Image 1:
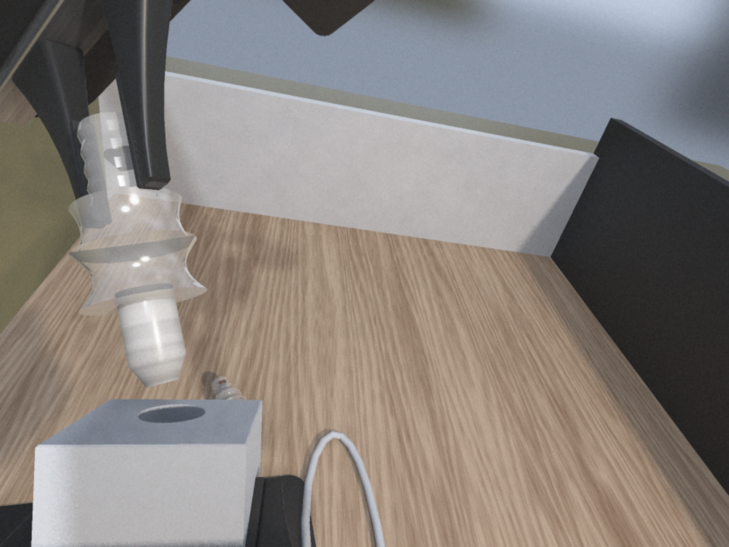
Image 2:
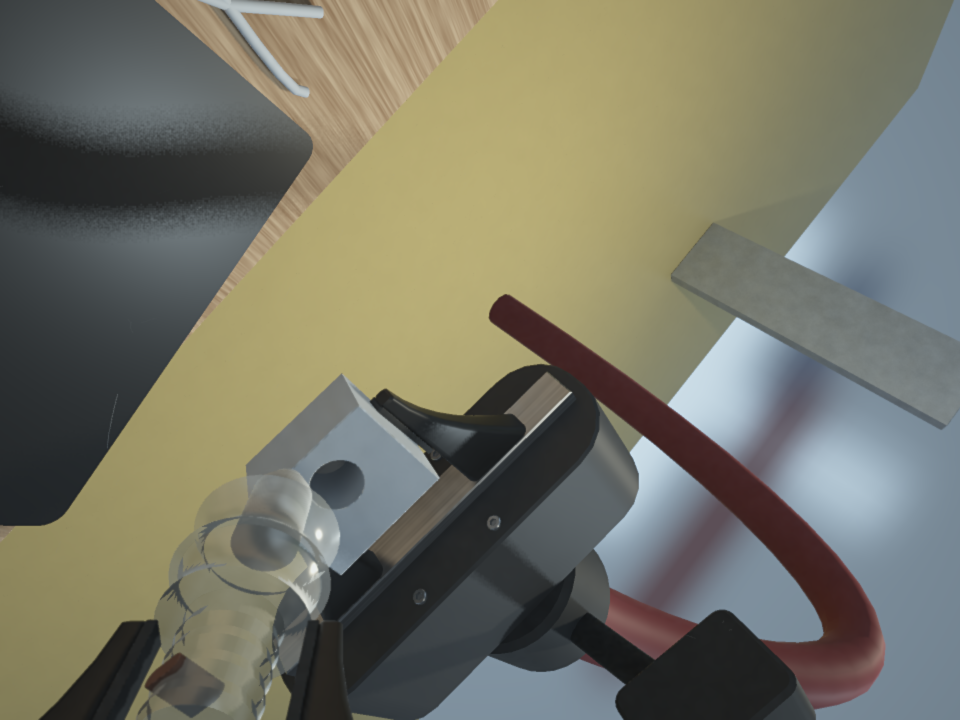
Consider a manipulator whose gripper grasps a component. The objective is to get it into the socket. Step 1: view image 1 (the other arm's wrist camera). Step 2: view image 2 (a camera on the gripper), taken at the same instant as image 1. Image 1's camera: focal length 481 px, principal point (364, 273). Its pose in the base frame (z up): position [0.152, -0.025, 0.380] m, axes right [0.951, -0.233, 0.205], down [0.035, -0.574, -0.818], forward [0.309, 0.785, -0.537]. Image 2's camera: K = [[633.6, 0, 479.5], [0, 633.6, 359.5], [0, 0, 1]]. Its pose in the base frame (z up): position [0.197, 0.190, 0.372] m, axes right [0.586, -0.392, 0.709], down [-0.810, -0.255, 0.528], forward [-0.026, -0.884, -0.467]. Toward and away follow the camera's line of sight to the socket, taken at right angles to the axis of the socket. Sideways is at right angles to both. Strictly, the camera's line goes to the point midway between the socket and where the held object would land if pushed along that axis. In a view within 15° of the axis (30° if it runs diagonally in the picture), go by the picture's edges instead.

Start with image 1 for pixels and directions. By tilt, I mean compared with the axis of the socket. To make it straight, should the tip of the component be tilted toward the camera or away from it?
The tip should be tilted 12° away from the camera.
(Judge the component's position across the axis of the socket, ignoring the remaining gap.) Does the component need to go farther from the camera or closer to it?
Closer to the camera, by 13.1 mm.
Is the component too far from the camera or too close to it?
Too far from the camera, by 13.1 mm.
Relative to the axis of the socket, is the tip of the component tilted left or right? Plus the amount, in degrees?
Right, 12°
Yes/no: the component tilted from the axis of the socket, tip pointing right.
Yes
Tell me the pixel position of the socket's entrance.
(172, 413)
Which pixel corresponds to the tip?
(162, 383)
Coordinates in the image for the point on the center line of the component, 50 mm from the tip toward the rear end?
(125, 192)
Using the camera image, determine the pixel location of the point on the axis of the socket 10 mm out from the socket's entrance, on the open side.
(174, 368)
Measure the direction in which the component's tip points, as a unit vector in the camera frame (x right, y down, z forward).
[0.24, 0.97, -0.11]
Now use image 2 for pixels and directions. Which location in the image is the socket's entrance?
(337, 485)
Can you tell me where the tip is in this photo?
(287, 481)
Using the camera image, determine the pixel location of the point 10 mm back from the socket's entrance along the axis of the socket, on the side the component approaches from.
(344, 504)
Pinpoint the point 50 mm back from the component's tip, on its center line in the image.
(228, 643)
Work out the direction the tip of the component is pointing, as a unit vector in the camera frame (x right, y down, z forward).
[-0.08, -0.37, 0.93]
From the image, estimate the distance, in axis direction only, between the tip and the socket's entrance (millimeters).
3.9 mm
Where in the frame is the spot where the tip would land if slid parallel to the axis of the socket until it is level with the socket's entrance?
(286, 474)
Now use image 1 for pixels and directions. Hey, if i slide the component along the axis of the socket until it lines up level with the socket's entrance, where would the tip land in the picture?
(161, 399)
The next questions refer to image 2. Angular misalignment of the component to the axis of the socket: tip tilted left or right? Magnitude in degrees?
Right, 17°
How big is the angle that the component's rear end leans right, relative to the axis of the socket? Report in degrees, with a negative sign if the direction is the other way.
-17
